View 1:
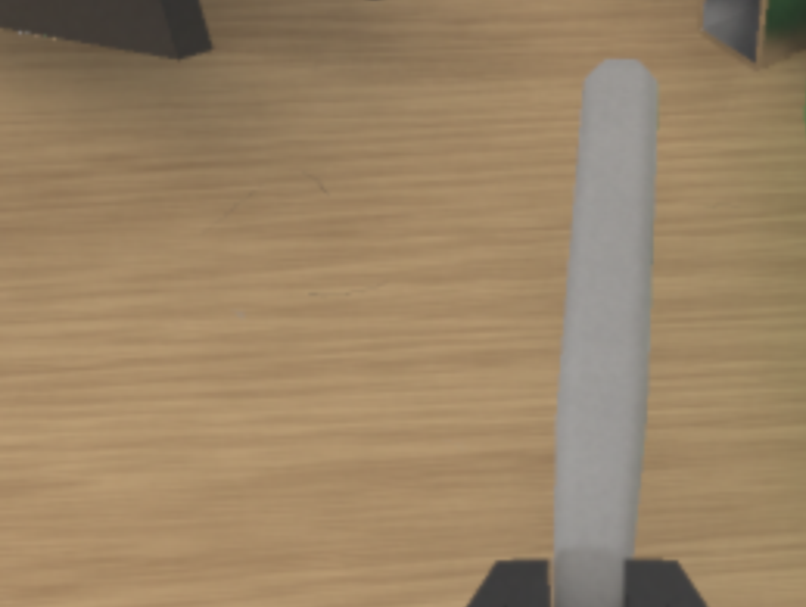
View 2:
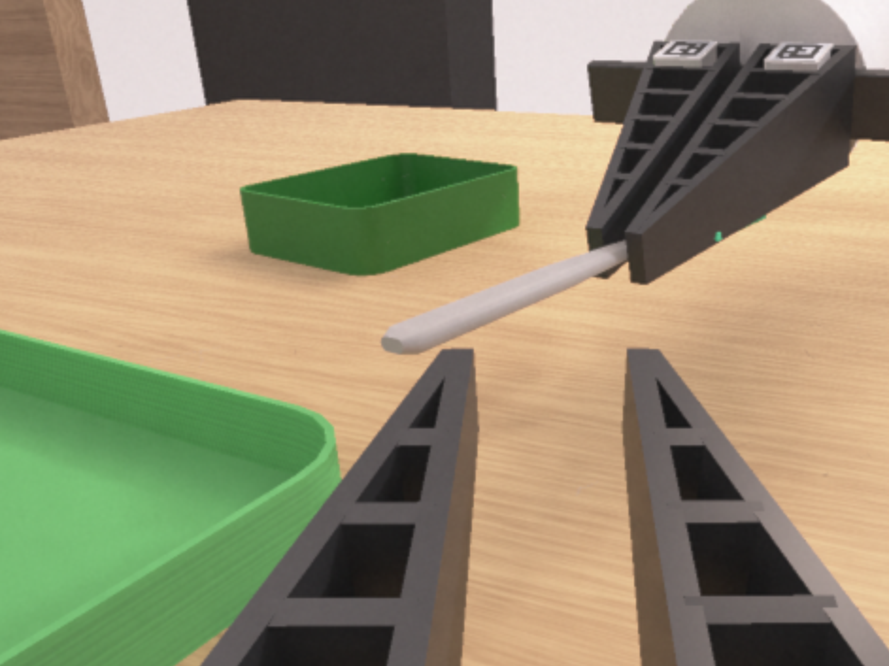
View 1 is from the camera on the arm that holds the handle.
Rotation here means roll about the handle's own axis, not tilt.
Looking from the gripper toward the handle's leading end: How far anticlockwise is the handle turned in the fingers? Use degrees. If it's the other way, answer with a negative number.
0
